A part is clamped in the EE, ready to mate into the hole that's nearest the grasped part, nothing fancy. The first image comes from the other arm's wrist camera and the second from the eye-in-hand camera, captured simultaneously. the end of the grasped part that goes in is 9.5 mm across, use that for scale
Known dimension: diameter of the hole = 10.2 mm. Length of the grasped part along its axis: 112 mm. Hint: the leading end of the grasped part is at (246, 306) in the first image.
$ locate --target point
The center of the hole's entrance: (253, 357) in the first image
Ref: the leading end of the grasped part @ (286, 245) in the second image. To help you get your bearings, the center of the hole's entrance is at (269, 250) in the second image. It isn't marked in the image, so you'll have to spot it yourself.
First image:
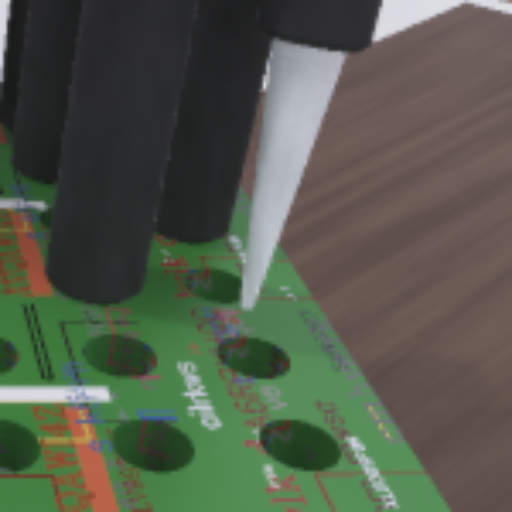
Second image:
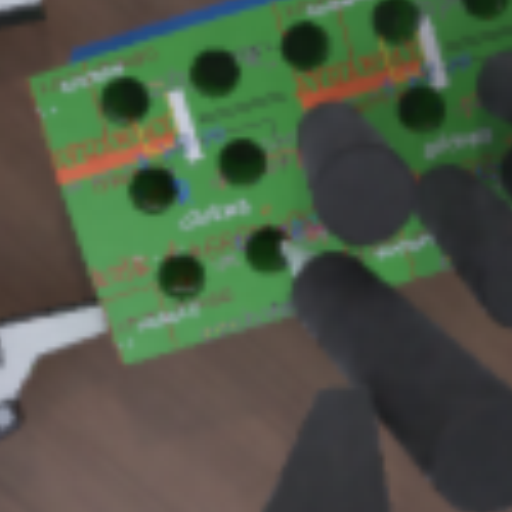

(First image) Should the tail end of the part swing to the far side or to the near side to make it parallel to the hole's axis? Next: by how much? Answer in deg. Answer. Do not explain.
near side, 11°

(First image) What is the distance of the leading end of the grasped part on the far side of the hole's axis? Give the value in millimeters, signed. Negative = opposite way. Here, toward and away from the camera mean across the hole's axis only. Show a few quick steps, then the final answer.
Leading end at (246, 306), hole at (253, 357)
Gap along the axis ≈ 5.7 mm
Pushed straight in, it lands at (237, 340)
Its miss has a component of 11.8 px to the far side
Scale that way ≈ 3.8 px/mm
Offset = 11.8 / 3.8 = 3.1 mm
Answer: 3.1
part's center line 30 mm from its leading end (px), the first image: (298, 90)
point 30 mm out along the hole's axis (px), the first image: (305, 157)
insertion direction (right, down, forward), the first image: [-0.12, 0.84, 0.52]
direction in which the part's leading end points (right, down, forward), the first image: [-0.16, 0.92, 0.36]
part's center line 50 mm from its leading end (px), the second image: (352, 312)
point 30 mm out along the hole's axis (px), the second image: (270, 284)
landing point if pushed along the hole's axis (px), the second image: (286, 240)
